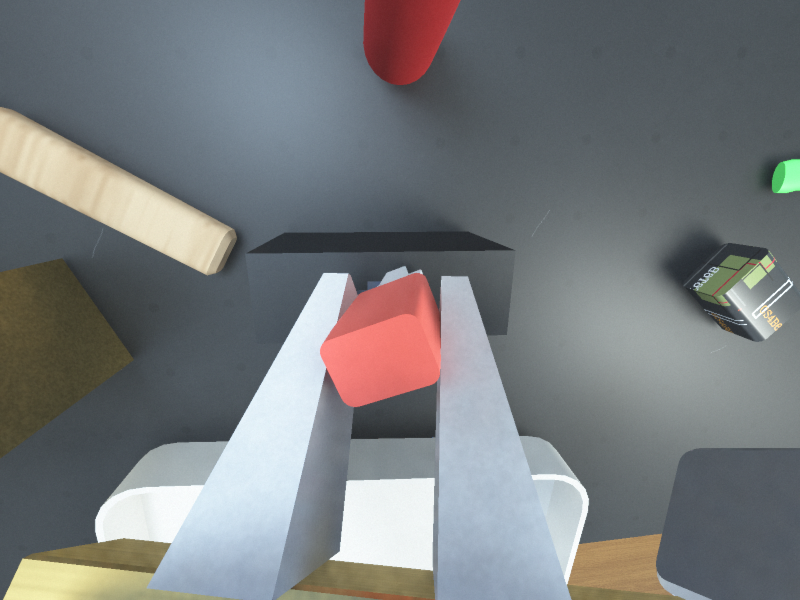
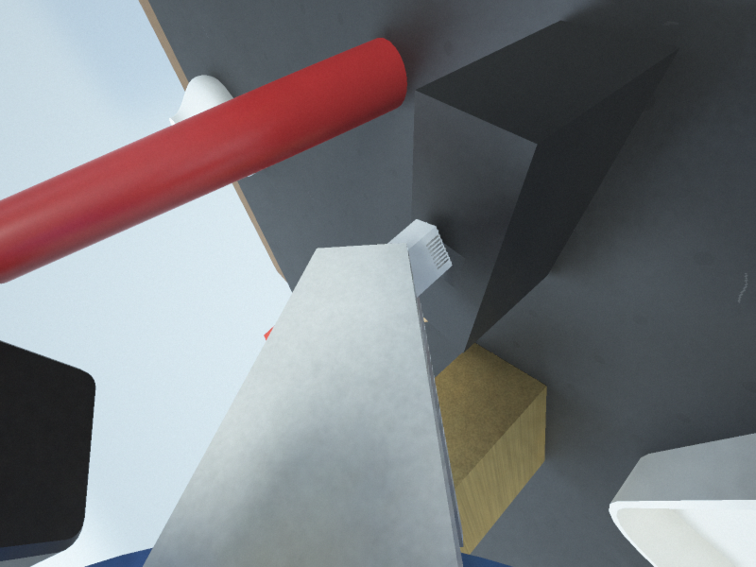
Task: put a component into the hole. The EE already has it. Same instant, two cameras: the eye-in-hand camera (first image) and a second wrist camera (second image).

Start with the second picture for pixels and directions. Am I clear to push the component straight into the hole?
Not yet. Tilt the component's tail end 5° toward the top of the picture and 10° toward the viewer, pivoting on its tip. Twist it 22° clockwise, as seen from its tail end. Shift the component 0.0066 m toward the bottom of the picture and 0.0039 m away from the viewer. Then guide it straight in.
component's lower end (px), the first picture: [404, 289]
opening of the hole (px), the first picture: [378, 303]
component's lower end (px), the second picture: [435, 241]
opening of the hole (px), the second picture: [449, 266]
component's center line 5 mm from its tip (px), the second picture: [419, 255]
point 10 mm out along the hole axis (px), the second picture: [419, 290]
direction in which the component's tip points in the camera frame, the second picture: [0.74, -0.65, 0.17]
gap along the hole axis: 0.0014 m
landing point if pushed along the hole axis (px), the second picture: [439, 238]
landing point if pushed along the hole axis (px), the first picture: [403, 287]

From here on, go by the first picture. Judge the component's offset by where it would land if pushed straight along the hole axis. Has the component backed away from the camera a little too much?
No

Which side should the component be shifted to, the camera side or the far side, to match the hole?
The far side, 2.3 mm.

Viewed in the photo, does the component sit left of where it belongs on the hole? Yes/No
No
